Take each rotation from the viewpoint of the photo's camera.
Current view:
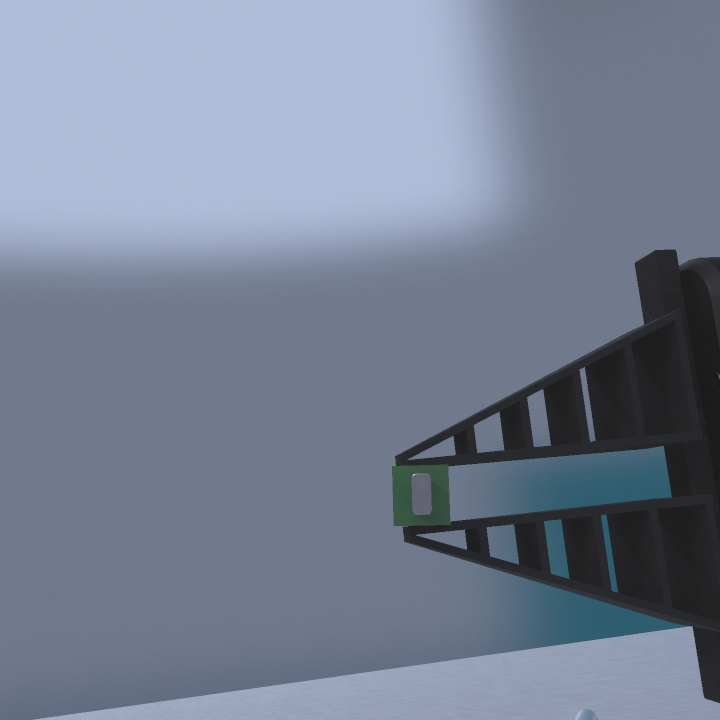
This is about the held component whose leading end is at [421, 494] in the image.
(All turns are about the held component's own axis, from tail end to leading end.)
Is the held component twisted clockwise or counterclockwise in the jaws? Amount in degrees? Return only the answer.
Clockwise, 4.6°

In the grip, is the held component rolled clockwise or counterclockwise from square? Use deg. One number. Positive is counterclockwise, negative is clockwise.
-4.6
